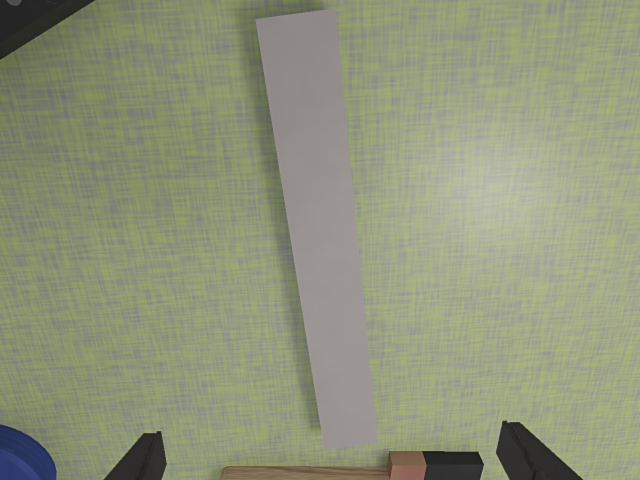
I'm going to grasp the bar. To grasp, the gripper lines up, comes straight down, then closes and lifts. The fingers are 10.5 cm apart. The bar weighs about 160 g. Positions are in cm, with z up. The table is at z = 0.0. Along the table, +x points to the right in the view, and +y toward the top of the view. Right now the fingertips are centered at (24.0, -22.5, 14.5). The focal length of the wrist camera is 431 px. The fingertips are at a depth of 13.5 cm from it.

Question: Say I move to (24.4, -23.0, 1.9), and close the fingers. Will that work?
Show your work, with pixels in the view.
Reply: Open fingertips: (235, 277) and (413, 274)
Their height above the table: 1.9 cm
Way in: clear.
Between the pads: nothing. They close 0.2 cm short of it.
Answer: No

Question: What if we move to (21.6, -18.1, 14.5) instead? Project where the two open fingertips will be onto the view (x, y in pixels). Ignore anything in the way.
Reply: (53, 326) and (440, 319)

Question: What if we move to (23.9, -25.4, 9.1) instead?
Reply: (205, 397) and (435, 390)

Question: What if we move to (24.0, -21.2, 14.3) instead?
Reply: (161, 407) and (501, 398)
